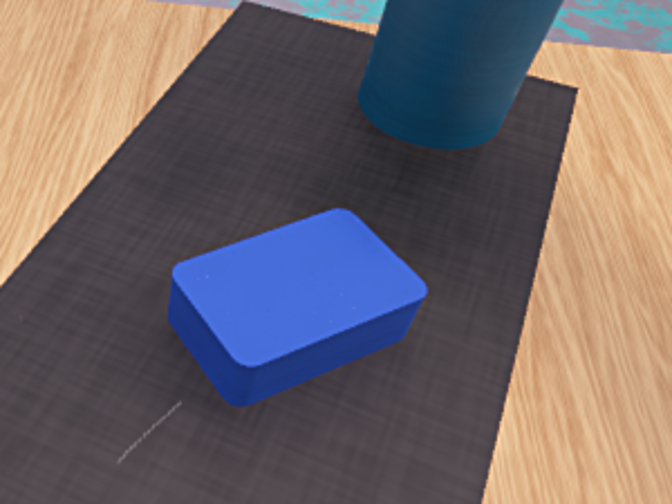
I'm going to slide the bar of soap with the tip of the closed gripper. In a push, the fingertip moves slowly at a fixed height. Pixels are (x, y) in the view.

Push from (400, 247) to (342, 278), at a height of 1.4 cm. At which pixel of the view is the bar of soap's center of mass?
(292, 302)

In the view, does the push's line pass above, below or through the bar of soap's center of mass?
Through it

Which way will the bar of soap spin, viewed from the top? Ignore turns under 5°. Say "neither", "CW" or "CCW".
neither
